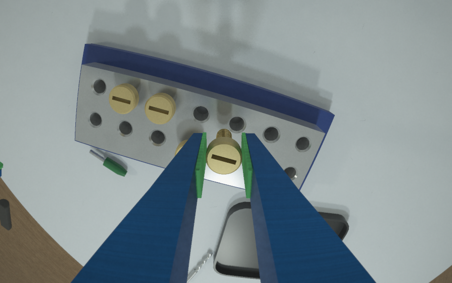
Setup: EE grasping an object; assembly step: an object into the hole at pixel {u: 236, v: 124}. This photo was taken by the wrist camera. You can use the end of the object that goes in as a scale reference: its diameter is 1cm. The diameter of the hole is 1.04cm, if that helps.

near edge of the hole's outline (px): (236, 117)
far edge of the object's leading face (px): (224, 142)
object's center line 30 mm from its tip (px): (223, 155)
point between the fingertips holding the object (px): (224, 144)
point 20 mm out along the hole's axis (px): (238, 134)
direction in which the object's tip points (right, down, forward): [-0.01, -0.38, 0.93]
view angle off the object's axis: 21 degrees
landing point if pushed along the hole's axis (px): (224, 129)
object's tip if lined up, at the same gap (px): (237, 129)
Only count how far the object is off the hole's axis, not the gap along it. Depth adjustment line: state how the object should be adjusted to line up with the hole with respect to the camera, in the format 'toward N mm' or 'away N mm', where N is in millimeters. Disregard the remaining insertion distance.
toward 3 mm
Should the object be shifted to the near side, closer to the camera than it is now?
Yes
